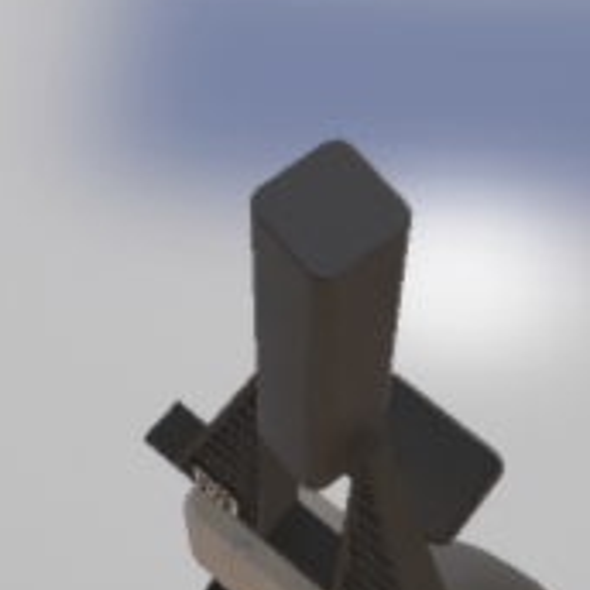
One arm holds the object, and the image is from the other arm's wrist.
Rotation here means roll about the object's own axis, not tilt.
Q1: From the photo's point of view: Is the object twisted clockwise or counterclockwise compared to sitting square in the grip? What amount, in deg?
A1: clockwise, 11 deg

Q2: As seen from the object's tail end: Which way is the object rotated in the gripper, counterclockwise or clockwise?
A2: counterclockwise
